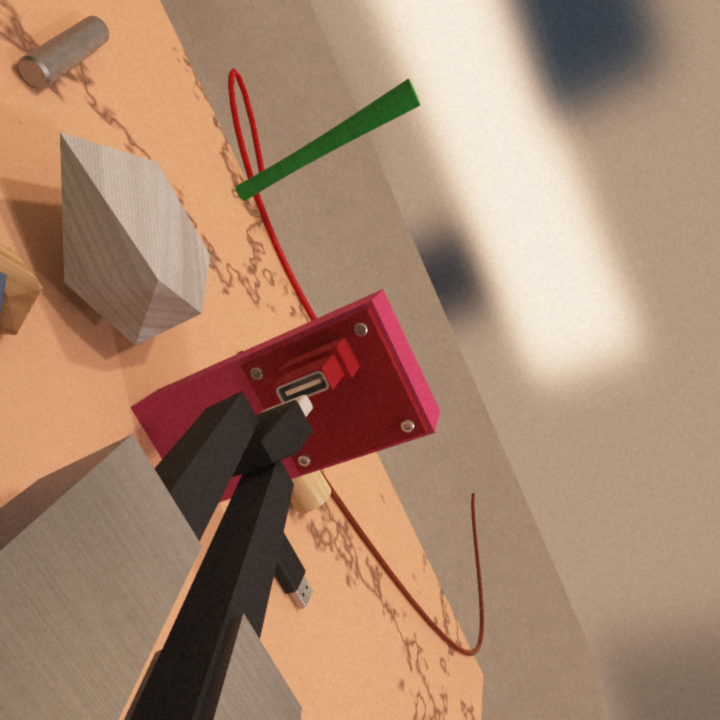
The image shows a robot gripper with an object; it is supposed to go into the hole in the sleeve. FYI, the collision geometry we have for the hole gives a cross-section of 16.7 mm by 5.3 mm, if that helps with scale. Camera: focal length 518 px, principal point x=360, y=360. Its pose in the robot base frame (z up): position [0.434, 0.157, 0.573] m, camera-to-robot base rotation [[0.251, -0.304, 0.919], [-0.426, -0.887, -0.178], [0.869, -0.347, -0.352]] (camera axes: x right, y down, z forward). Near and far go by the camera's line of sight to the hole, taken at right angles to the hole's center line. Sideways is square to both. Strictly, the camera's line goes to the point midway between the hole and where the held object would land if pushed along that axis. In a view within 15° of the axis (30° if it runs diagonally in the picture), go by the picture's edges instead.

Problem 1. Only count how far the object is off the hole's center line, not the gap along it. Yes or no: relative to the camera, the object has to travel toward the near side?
Yes
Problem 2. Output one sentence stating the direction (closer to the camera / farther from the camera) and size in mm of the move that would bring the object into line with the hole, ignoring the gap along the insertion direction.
Move it 0.9 mm closer to the camera.
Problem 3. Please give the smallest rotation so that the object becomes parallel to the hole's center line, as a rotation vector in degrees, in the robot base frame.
[0, 0, 0]
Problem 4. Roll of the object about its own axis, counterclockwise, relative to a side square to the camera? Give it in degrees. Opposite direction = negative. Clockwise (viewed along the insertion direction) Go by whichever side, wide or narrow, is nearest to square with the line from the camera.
-24
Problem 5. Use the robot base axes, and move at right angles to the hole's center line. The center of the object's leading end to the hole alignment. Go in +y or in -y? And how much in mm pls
1.2 mm +y
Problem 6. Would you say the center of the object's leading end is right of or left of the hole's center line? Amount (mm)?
0.9 mm right
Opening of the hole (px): x=302, y=388
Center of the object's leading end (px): x=287, y=409
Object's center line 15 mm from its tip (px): x=266, y=433
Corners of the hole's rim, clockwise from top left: x=276, y=389, x=320, y=372, x=328, y=386, x=284, y=403
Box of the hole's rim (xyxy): [276, 372, 328, 403]
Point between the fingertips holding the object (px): x=251, y=445
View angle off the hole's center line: 31 degrees
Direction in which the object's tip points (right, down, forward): [0.24, -0.33, 0.91]
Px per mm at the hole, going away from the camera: 2.7
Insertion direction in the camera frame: [0.24, -0.33, 0.91]
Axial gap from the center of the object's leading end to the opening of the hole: 13.7 mm
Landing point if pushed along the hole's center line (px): x=302, y=391
